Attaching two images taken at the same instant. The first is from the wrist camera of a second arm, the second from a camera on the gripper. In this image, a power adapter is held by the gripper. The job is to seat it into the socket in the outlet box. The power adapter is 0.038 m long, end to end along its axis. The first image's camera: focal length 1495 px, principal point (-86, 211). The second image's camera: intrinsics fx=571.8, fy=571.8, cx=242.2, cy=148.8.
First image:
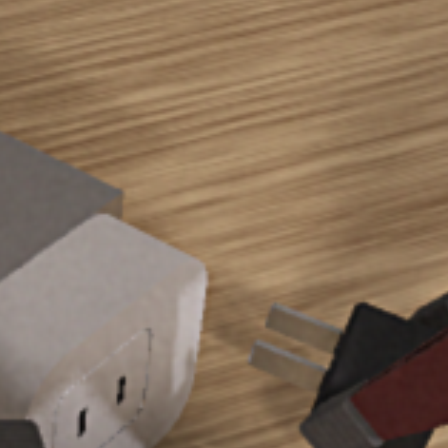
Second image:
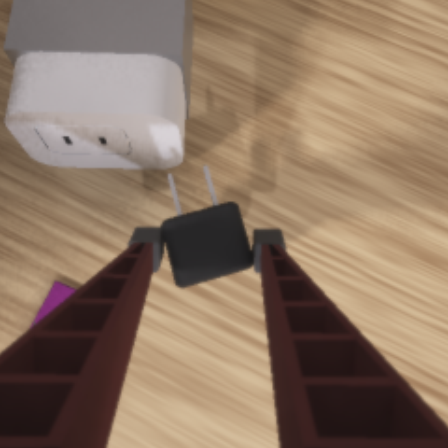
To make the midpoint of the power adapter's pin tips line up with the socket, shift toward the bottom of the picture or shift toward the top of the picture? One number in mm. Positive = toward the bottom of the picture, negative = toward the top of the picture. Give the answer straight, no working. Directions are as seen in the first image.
28.7

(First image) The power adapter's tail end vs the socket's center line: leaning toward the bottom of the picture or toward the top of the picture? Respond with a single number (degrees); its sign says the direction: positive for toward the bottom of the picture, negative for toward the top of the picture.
-6

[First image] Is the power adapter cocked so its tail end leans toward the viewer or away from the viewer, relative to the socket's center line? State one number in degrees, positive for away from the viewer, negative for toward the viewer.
18

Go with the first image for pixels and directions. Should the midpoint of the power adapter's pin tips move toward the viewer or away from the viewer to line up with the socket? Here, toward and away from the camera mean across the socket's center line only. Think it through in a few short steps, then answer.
The first image: leading end at (260, 332), socket at (101, 406)
The second image: leading end at (187, 171), socket at (85, 140)
Let g be the gap along the axis, d the offset away from the first image's camera, and s the offset downward in the first image
s ≈ -28.7 mm
In the first image it looks 20.5 mm out along the axis: 0.91 g + 0.41 d + 0.02 s = 20.5
In the second image it looks 35.7 mm across the axis (right is positive): 0.86 d - 0.52 s = 35.7
Solving: g = 12.3 mm, d = 24.2 mm
So: Toward

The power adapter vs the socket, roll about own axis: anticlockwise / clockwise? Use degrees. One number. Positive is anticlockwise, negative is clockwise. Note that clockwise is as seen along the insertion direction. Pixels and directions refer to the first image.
0
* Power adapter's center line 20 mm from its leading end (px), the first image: (352, 371)
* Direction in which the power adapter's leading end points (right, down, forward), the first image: [-0.89, -0.37, 0.27]
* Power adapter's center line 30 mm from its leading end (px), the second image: (210, 254)
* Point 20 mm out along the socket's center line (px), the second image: (78, 193)
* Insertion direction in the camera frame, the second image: [0.01, -0.92, 0.40]
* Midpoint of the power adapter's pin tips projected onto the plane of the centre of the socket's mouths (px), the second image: (189, 140)
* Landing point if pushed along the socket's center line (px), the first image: (211, 307)

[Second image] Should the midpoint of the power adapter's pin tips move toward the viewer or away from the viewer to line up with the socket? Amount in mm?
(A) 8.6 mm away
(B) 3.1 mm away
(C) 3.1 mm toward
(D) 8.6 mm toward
A

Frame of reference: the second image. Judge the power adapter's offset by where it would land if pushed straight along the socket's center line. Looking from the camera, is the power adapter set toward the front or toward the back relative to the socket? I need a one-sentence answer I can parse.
It is set toward the front.
